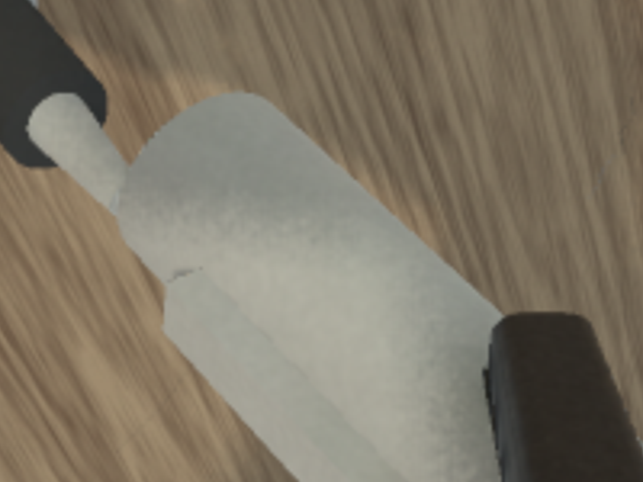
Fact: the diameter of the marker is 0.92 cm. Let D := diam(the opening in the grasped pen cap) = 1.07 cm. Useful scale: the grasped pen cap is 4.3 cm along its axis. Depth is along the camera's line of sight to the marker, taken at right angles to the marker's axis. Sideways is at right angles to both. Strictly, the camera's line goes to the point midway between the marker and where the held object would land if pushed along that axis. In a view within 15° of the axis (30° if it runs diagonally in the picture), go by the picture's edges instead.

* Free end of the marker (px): [127, 200]
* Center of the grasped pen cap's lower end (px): [200, 174]
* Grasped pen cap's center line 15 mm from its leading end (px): [339, 313]
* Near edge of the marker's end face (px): [117, 190]
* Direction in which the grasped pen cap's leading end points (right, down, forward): [-0.58, -0.53, 0.61]
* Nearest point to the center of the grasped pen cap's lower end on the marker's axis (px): [166, 244]
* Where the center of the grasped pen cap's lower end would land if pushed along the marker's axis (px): [160, 132]

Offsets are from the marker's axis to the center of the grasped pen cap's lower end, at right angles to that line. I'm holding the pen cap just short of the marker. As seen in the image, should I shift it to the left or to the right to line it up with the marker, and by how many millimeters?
To the left, 4.7 mm

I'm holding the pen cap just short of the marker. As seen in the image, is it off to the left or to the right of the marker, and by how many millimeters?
To the right, 4.7 mm

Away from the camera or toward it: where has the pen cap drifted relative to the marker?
Toward it

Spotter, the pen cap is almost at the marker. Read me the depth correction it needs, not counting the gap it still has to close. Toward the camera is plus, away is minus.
-2.7 mm

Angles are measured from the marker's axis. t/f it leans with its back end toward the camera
false
